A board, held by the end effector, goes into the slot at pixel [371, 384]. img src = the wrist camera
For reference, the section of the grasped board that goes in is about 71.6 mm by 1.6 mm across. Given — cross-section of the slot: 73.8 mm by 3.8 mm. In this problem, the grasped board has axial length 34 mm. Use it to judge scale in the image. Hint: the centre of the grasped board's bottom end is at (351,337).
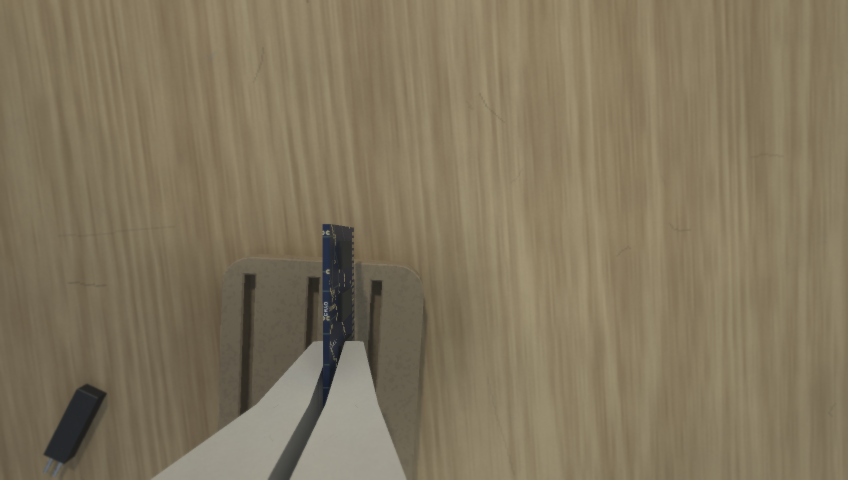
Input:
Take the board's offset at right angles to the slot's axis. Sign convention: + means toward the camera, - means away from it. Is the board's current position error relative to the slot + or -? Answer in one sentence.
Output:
The error is +.

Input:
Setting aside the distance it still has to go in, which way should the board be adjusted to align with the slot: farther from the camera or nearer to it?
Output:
Farther

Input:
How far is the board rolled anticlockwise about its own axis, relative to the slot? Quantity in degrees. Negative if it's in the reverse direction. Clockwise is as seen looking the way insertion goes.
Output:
3.5

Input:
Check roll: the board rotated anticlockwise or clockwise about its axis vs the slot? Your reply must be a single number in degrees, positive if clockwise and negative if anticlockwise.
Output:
-3.5

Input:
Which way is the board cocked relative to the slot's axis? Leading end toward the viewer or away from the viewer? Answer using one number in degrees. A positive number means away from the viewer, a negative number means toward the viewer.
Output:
2.9

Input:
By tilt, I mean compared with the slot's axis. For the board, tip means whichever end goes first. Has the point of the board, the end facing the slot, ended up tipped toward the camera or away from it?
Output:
Away from it

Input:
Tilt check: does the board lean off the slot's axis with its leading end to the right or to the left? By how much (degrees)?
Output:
3.9° right

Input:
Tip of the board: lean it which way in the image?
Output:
Left

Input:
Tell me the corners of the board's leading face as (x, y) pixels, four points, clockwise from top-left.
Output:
(349,232), (354,232), (354,442), (349,442)

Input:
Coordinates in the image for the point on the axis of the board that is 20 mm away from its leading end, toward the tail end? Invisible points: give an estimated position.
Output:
(338,355)

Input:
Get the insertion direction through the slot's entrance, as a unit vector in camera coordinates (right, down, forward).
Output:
[-0.05, -0.07, 1.00]

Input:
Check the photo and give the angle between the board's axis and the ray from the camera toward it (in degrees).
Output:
17.5

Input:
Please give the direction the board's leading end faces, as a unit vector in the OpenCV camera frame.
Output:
[0.00, 0.00, 1.00]

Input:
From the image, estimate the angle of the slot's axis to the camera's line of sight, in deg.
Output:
24.6

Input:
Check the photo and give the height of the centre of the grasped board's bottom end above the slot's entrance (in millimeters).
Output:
10

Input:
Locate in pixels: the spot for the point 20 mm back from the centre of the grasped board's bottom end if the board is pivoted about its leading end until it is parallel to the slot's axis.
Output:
(342,360)

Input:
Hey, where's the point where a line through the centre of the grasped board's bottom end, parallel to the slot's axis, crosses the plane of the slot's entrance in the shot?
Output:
(355,328)
